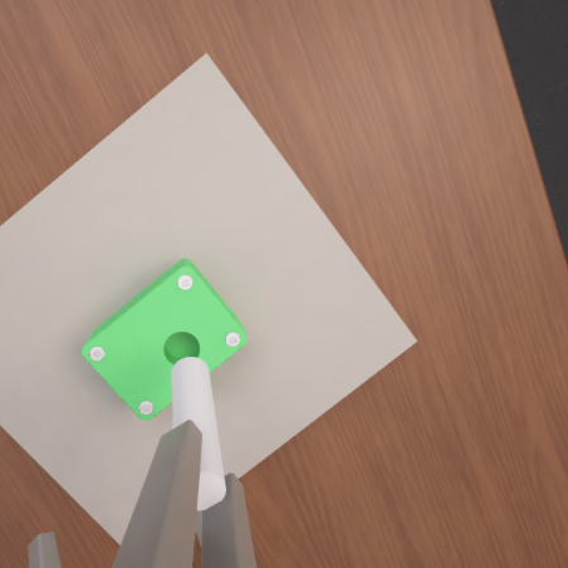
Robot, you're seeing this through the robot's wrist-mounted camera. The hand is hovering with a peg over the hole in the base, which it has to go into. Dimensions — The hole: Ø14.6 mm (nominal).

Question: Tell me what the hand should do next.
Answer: Swing the peg's tail end 13.5 deg towards the camera, pivoting on its tip. Shift the peg 2.7 mm left. Then guide it straight in.
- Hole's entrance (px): [181, 349]
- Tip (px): [190, 373]
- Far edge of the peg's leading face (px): [191, 388]
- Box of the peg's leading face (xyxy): [171, 356, 209, 388]
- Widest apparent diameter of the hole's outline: 37 px
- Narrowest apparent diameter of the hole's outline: 35 px
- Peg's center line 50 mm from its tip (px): [199, 475]
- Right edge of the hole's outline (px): [200, 348]
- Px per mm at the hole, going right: 2.5
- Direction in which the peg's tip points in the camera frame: [-0.10, -0.43, 0.90]
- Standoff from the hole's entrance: 32.3 mm
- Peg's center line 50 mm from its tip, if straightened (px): [194, 436]
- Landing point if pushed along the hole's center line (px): [188, 347]
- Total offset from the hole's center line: 2.7 mm
